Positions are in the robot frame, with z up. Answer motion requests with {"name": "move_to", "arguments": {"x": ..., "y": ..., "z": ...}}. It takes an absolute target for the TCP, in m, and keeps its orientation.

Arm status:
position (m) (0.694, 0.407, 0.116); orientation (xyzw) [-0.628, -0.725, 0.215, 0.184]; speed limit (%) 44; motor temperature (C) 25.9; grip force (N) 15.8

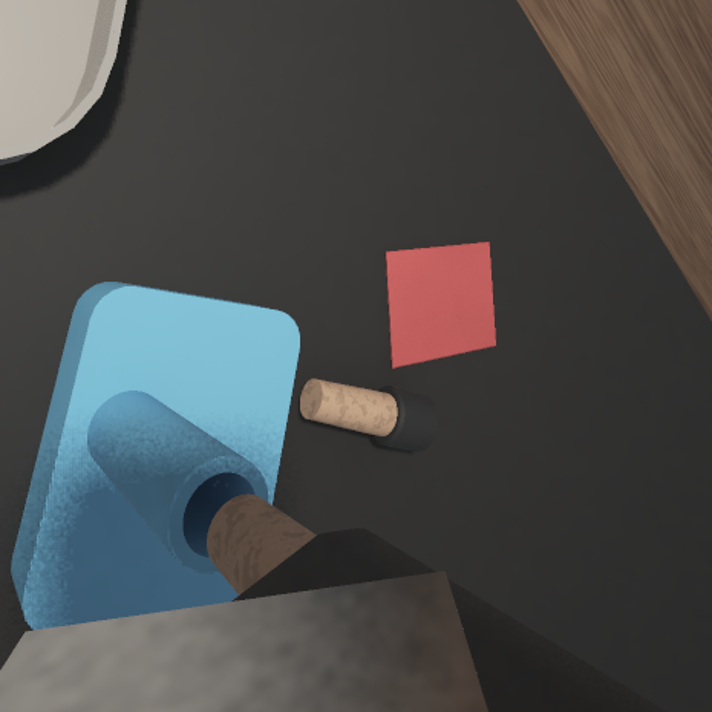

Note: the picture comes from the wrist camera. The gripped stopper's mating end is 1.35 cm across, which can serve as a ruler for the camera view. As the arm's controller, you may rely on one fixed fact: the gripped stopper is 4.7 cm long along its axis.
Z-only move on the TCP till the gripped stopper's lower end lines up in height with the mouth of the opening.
{"name": "move_to", "arguments": {"x": 0.694, "y": 0.407, "z": 0.108}}
